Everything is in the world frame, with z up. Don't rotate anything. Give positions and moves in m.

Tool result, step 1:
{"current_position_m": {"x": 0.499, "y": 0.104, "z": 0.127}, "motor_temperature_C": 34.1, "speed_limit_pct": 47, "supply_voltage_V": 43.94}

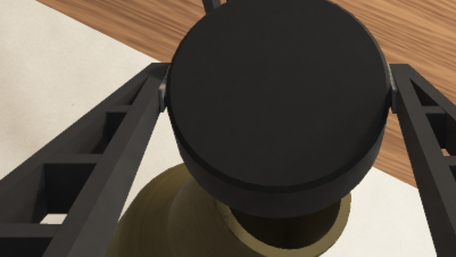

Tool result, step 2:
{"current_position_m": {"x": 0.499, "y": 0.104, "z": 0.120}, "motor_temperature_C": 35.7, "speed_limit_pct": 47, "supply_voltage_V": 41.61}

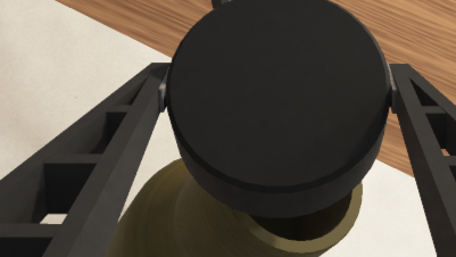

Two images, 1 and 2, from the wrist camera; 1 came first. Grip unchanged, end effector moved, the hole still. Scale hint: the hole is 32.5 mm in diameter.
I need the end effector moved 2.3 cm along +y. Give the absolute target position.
{"x": 0.499, "y": 0.127, "z": 0.120}

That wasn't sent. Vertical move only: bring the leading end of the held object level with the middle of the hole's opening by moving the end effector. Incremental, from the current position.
{"x": 0.000, "y": 0.000, "z": -0.006}
